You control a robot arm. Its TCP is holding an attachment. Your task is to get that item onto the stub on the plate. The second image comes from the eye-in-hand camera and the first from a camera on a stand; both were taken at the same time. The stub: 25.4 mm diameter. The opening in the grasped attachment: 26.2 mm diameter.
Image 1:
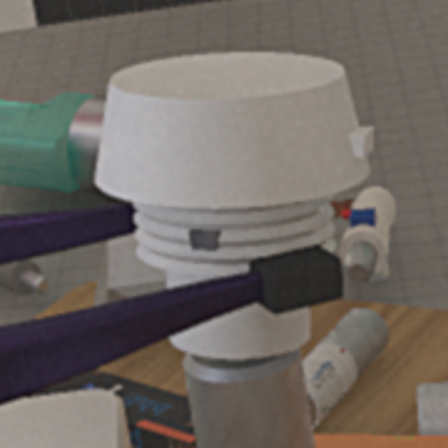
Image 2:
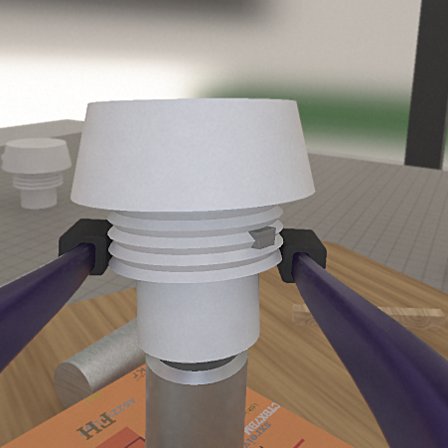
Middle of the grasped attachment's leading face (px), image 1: [239, 336]
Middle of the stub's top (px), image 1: [239, 347]
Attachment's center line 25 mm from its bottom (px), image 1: [233, 224]
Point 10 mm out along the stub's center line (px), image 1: [232, 305]
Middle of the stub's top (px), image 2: [197, 344]
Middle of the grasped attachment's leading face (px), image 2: [199, 334]
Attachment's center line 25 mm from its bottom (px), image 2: [197, 235]
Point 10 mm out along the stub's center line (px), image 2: [198, 307]
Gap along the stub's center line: 2.6 mm
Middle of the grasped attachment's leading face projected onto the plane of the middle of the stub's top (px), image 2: [199, 344]
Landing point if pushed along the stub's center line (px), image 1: [241, 347]

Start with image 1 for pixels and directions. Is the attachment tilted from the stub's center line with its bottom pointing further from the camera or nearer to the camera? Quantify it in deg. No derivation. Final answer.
6 degrees nearer

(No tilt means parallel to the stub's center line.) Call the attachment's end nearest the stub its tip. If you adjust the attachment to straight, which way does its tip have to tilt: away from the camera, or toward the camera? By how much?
Away from the camera, 6 degrees

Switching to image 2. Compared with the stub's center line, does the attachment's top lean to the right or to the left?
Left

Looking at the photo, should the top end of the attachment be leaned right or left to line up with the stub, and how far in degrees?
Right, 3°
